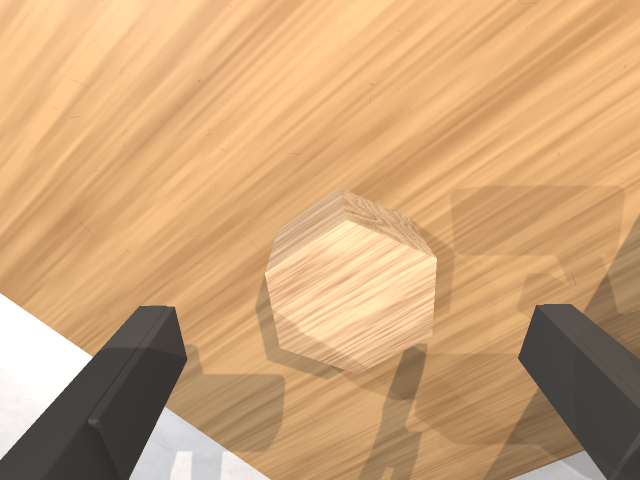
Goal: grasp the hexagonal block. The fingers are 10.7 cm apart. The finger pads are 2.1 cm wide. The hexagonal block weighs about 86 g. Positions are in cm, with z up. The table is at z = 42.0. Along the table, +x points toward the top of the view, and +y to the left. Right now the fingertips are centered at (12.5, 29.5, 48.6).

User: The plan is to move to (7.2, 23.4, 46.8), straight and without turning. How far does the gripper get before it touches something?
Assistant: All the way
